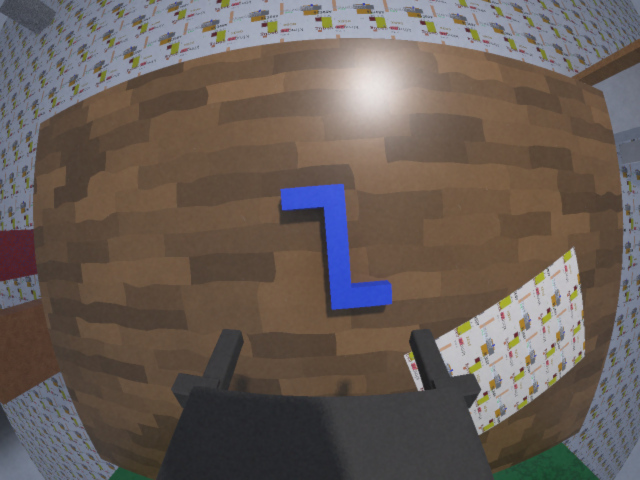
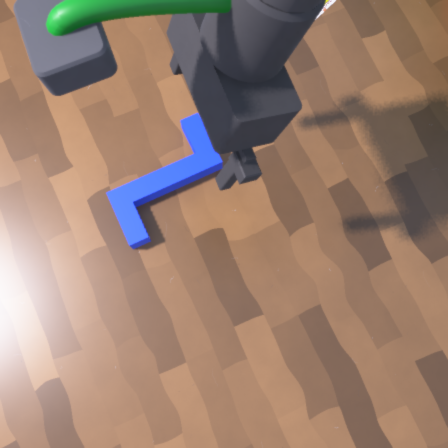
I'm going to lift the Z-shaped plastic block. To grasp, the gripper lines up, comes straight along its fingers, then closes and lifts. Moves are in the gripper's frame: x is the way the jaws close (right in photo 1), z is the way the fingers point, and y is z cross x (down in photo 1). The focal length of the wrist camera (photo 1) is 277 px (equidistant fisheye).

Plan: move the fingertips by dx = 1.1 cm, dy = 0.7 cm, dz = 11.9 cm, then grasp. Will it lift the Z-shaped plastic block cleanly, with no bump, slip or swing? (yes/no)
no

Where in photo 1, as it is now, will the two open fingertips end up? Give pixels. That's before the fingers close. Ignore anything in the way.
[287, 255] and [388, 255]

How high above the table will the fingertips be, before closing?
3.1 cm

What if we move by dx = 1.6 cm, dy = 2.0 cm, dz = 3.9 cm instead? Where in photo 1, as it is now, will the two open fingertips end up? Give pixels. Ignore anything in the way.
[282, 321] and [414, 319]

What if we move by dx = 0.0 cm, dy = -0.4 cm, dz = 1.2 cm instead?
[246, 318] and [406, 318]

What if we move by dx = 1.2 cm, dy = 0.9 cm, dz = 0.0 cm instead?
[264, 348] and [425, 346]

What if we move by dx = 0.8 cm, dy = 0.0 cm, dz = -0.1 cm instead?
[255, 339] and [423, 337]
